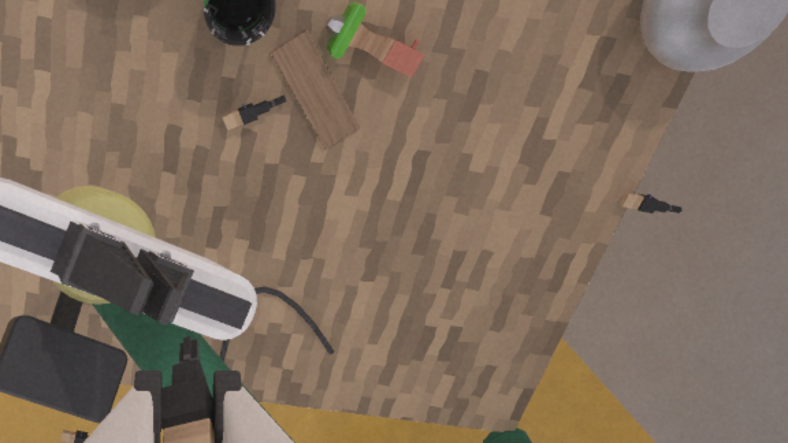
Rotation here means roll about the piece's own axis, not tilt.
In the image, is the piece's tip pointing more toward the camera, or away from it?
away
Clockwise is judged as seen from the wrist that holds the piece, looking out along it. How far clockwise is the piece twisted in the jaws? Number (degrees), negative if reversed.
-17.4
